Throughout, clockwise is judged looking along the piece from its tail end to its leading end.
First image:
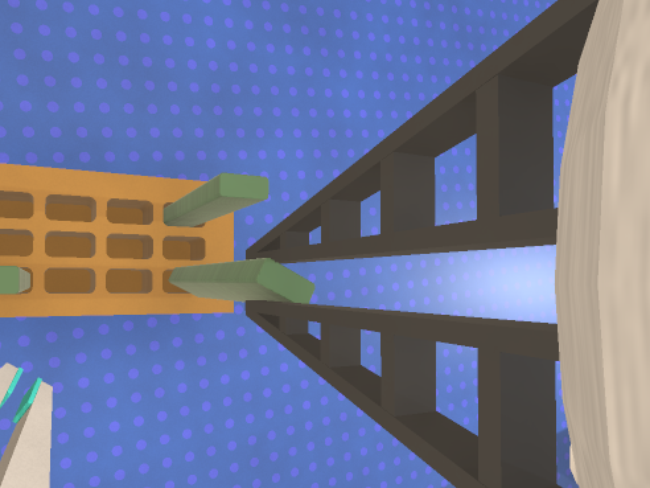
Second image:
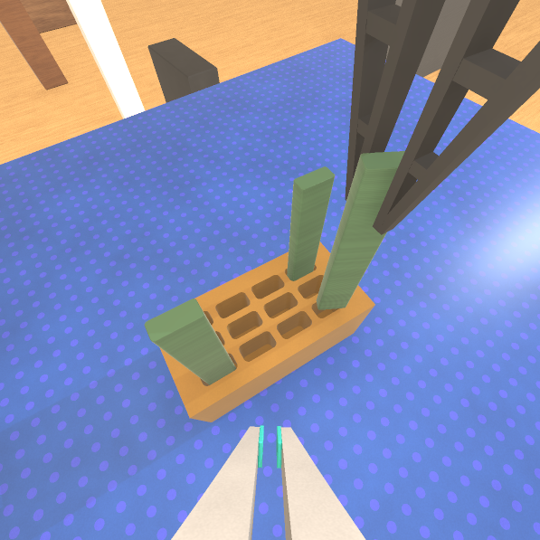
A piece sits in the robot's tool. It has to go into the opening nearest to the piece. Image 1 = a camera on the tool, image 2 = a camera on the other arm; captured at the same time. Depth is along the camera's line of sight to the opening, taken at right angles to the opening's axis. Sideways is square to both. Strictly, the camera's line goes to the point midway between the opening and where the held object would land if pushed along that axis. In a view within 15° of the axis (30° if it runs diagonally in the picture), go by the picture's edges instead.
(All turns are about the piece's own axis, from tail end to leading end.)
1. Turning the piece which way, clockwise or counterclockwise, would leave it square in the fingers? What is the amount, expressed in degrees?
26° counterclockwise
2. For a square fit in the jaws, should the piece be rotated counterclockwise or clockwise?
Counterclockwise
